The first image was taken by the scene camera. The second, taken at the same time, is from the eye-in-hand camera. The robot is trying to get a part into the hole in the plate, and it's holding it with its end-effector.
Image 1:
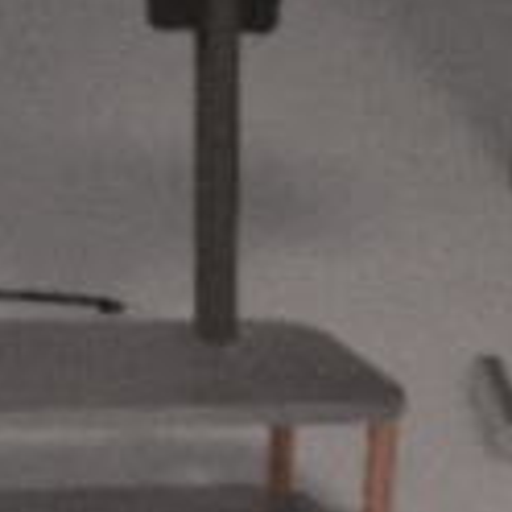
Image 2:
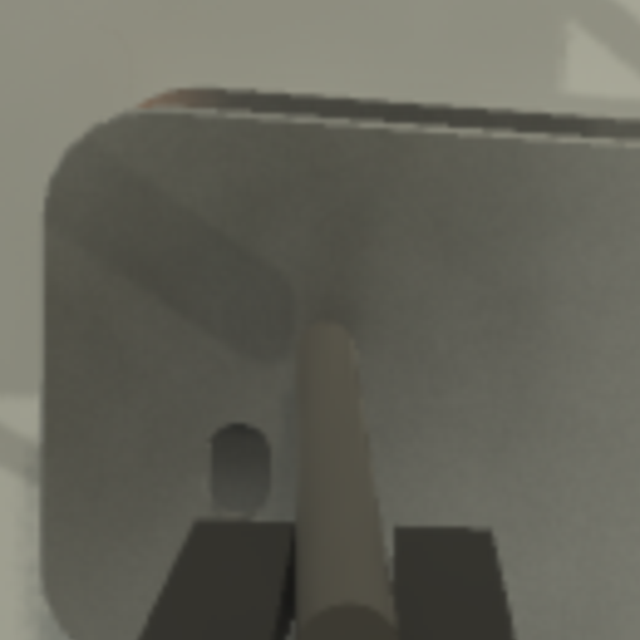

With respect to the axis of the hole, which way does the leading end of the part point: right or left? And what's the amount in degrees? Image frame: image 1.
3 degrees right
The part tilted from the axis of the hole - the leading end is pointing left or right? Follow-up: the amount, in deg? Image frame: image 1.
3 degrees right
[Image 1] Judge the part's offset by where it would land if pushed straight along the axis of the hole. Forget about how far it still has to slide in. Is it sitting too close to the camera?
Yes
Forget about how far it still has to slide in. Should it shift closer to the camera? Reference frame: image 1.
No
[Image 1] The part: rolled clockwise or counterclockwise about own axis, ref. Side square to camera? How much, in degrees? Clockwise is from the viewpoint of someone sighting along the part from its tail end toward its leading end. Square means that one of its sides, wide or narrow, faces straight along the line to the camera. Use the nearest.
Hard to tell from this view: probably between 2 degrees clockwise and 31 degrees counterclockwise. A closer look or another angle would help.
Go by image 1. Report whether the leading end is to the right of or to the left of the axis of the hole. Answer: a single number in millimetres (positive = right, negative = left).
-4.3
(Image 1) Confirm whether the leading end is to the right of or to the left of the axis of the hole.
left
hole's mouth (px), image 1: [240, 349]
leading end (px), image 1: [216, 337]
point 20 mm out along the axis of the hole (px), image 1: [247, 238]
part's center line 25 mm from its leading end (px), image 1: [216, 193]
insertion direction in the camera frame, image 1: [-0.07, 0.97, 0.24]
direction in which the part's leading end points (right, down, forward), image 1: [0.00, 0.97, 0.26]
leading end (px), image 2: [325, 371]
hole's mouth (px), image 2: [238, 473]
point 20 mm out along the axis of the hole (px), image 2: [217, 535]
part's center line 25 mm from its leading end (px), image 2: [330, 439]
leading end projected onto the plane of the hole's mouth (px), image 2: [327, 358]
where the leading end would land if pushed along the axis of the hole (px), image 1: [214, 369]
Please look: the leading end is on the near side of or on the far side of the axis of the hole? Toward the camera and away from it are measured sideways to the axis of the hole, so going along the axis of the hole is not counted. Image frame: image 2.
near side
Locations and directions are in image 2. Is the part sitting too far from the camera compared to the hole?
No
